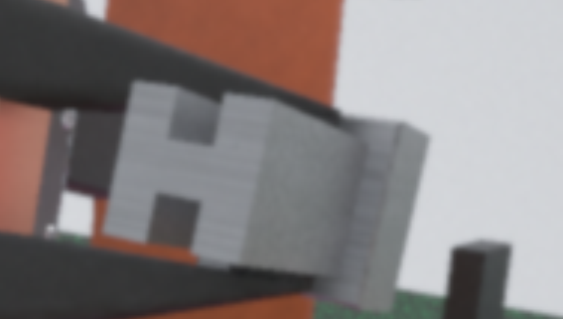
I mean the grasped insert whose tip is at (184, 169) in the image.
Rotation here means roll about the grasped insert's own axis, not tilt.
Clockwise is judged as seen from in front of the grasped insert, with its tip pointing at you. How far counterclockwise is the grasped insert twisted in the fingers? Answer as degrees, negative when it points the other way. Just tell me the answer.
-3
